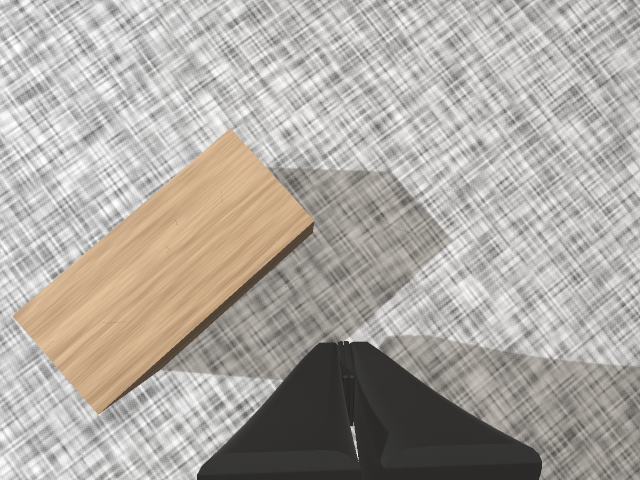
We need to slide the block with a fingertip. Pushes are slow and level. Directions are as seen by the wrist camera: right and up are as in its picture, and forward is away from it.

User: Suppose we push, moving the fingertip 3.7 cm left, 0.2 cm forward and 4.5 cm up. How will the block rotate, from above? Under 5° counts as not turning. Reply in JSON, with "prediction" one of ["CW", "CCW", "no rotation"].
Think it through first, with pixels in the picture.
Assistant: The push goes from [342, 363] to [225, 219].
In the picture, it goes mostly up.
The center of mass is at [190, 266].
The push's line passes right of the center of mass.
Pushing up, right of the center of mass, turns it counterclockwise.
Answer: {"prediction": "CCW"}
